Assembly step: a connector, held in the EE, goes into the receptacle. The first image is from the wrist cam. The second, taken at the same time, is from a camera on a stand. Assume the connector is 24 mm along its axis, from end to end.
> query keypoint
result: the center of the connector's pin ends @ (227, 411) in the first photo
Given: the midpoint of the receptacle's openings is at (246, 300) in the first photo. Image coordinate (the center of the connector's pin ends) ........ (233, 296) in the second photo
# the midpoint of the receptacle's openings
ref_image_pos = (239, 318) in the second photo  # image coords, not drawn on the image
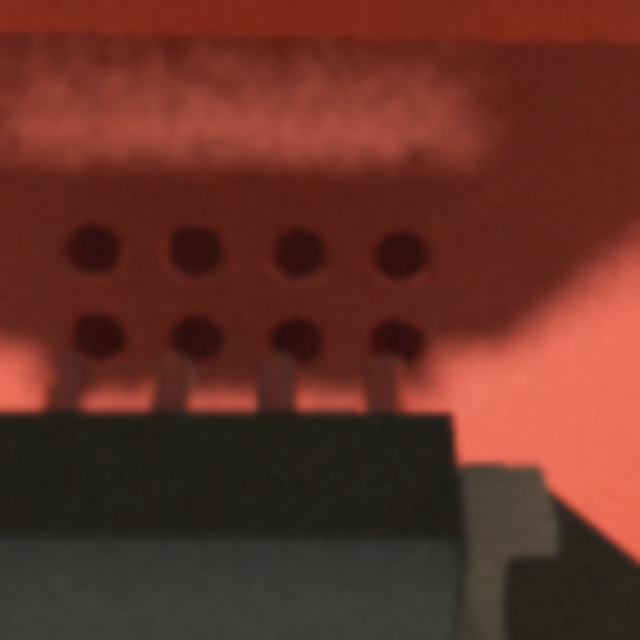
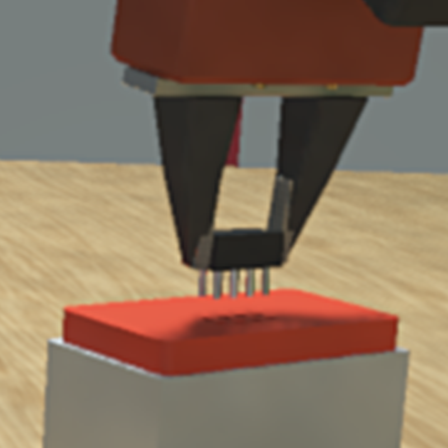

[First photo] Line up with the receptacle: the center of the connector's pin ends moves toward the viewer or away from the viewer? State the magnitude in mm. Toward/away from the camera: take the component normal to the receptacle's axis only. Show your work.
The first photo: leading end at (227, 411), receptacle at (246, 300)
The second photo: leading end at (233, 296), receptacle at (239, 318)
Let g be the gap along the axis, d the offset away from the first photo's camera, and s the offset to the right in the first photo
s ≈ -0.9 mm
In the first photo it looks 8.6 mm out along the axis: 0.51 g + 0.86 d + 0.01 s = 8.6
In the second photo it looks 8.1 mm out along the axis: 0.98 g + 0.15 d - 0.12 s = 8.1
Solving: g = 7.3 mm, d = 5.7 mm
Answer: 5.7 mm toward
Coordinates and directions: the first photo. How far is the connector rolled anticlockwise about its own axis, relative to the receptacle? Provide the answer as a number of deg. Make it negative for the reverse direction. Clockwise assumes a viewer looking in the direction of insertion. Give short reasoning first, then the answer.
Across its leading end, its midline runs from (58, 410) to (397, 412)
Matched to the receptacle, that would run from (58, 407) to (397, 414)
So it's rolled about 1° anticlockwise
Answer: 1
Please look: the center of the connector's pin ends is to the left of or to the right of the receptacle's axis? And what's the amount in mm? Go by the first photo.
0.9 mm left
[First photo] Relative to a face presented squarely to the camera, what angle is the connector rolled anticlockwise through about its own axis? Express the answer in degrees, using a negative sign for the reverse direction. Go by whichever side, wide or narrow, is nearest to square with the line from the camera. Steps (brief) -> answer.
Across its leading end, its midline runs from (58, 410) to (397, 412)
Square to the camera, that would run from (57, 399) to (396, 422)
So it's rolled about 5° anticlockwise
Answer: 5
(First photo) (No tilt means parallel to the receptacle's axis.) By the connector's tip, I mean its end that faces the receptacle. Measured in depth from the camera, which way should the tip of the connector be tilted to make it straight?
Away from the camera
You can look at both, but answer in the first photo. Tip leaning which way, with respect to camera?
Toward the camera.
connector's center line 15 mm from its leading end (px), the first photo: (218, 539)
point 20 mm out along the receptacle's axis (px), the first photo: (237, 447)
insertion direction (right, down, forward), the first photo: [0.02, -0.61, 0.80]
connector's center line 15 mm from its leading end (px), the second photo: (235, 255)
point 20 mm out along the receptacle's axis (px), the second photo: (243, 264)
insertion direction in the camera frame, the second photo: [-0.06, 0.97, 0.25]
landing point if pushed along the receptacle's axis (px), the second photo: (232, 315)
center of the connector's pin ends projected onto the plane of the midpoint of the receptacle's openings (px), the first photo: (231, 360)
